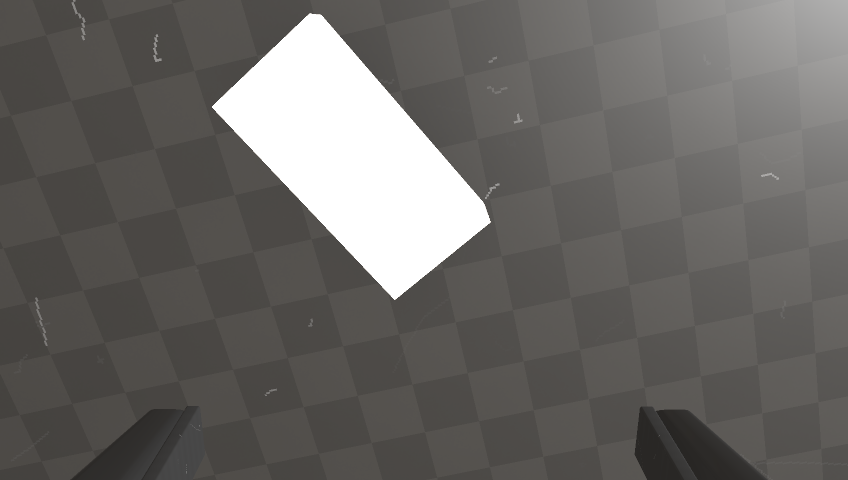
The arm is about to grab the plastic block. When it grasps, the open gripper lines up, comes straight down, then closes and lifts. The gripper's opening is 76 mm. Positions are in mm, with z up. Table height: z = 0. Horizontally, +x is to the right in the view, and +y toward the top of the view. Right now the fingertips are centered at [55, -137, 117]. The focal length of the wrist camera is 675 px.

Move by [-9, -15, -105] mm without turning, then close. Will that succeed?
No.

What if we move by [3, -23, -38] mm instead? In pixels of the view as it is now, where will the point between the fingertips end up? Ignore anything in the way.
[433, 421]

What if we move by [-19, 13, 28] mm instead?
[272, 467]
